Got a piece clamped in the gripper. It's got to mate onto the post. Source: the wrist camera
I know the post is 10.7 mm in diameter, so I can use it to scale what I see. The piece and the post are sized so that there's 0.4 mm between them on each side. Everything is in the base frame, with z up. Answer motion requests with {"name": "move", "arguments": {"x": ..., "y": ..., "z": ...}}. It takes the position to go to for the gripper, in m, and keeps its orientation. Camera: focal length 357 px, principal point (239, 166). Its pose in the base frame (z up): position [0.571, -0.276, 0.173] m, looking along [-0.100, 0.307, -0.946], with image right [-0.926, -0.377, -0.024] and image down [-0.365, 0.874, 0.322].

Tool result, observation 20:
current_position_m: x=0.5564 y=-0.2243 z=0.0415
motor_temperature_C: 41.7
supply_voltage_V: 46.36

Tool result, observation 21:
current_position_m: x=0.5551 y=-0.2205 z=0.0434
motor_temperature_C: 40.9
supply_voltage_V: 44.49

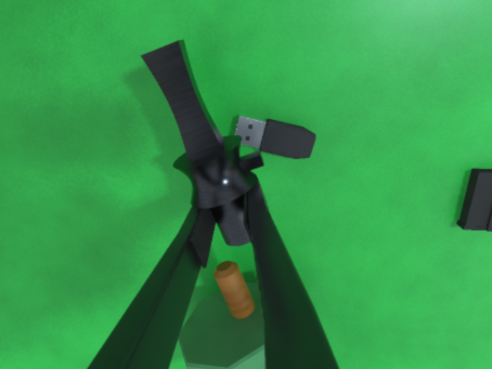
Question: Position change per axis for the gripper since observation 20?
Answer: x=-0.0013 y=0.0038 z=0.0019
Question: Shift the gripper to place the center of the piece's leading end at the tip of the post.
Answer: {"name": "move", "arguments": {"x": 0.5568, "y": -0.2041, "z": 0.0436}}
